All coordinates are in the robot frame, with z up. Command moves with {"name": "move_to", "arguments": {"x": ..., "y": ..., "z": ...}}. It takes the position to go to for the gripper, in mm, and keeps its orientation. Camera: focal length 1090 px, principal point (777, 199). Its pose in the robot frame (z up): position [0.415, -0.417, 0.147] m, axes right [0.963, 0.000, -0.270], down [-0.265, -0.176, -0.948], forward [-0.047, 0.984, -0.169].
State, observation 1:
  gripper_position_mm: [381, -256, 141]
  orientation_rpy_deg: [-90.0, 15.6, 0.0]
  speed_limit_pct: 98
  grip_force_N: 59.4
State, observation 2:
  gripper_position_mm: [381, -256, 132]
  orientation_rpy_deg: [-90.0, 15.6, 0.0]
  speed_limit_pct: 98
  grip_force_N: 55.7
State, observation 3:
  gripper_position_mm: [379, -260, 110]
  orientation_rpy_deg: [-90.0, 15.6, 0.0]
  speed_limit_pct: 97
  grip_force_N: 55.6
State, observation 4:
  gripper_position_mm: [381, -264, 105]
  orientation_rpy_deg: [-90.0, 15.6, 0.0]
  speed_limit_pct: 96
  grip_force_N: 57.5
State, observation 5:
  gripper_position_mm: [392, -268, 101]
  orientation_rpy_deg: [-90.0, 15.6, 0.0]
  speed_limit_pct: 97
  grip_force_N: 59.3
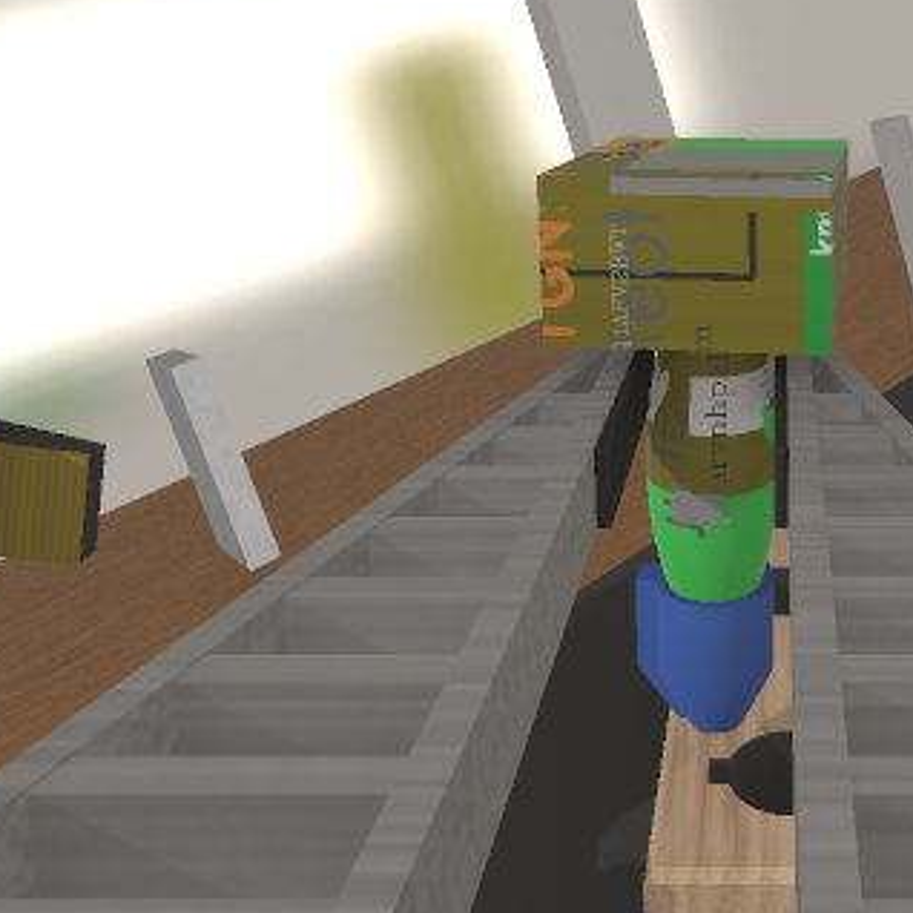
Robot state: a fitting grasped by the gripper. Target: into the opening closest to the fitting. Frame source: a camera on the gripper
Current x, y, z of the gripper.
[392, -268, 101]
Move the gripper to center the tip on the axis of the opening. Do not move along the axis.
{"name": "move_to", "arguments": {"x": 402, "y": -271, "z": 98}}
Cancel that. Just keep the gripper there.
{"name": "move_to", "arguments": {"x": 392, "y": -268, "z": 101}}
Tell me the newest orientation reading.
[-90.0, 15.6, 0.0]
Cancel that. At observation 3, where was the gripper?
[379, -260, 110]
